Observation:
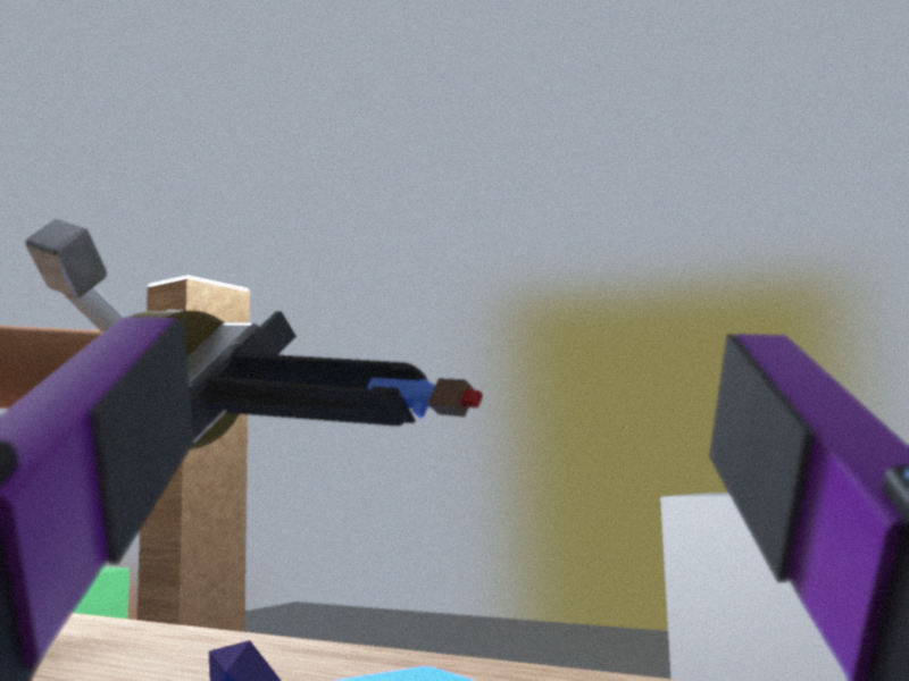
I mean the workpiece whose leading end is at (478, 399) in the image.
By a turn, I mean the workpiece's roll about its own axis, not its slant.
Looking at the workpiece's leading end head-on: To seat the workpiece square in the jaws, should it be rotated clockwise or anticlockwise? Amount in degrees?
clockwise, 18 deg
